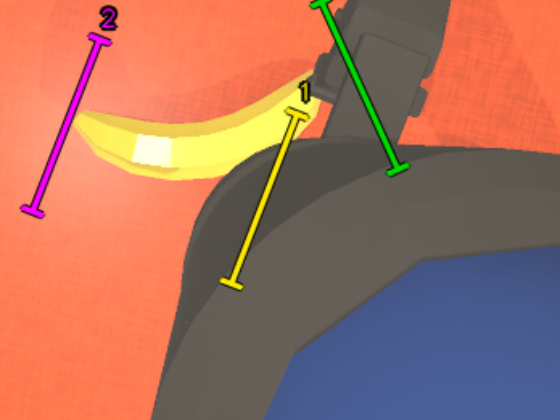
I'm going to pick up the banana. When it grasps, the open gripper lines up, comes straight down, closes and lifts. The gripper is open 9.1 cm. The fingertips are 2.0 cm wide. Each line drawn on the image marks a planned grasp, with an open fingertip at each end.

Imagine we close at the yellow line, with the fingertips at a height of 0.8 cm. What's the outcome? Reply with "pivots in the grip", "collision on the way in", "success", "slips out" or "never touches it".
collision on the way in
